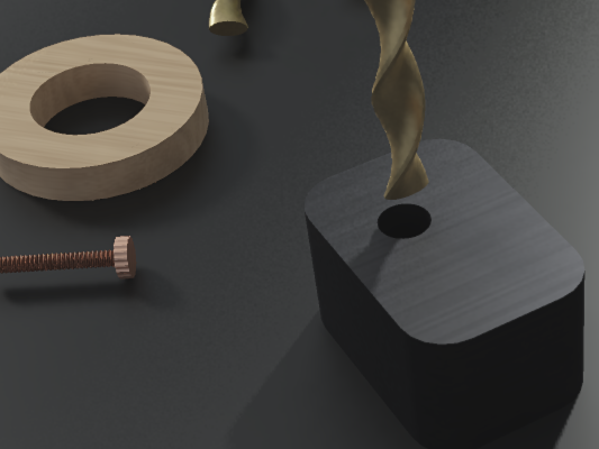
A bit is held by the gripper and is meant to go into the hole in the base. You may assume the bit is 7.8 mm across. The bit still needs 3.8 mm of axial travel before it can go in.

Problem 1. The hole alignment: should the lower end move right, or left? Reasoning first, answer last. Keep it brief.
Lower end at (406, 188), hole at (404, 221)
Gap along the axis ≈ 3.8 mm
Pushed straight in, it lands at (408, 208)
Its miss has a component of 5.2 px right
Scale that way ≈ 6.55 px/mm
Offset = 5.2 / 6.55 = 0.8 mm
Final answer: left
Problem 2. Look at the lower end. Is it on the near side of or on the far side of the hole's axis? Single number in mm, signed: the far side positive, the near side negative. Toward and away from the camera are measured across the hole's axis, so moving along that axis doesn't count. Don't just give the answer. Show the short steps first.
Lower end at (406, 188), hole at (404, 221)
Gap along the axis ≈ 3.8 mm
Pushed straight in, it lands at (408, 208)
Its miss has a component of 12.3 px to the far side
Scale that way ≈ 4.2 px/mm
Offset = 12.3 / 4.2 = 2.9 mm
Final answer: +2.9
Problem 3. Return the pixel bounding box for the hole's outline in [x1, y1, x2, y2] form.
[377, 203, 431, 238]
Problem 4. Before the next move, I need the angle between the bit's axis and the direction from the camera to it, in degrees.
51°
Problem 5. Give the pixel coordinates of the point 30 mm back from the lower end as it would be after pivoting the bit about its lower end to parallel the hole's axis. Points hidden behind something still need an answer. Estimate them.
(390, 17)
